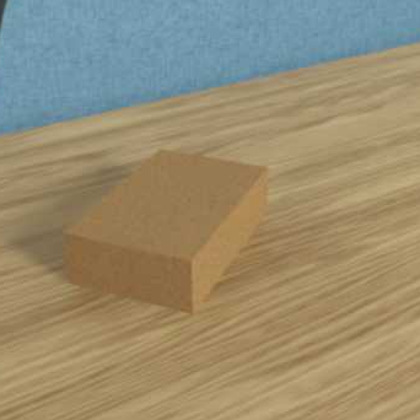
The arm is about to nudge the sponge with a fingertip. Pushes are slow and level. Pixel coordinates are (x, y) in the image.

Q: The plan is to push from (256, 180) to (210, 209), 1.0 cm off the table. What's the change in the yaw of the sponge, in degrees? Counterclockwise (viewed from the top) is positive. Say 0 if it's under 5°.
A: 0
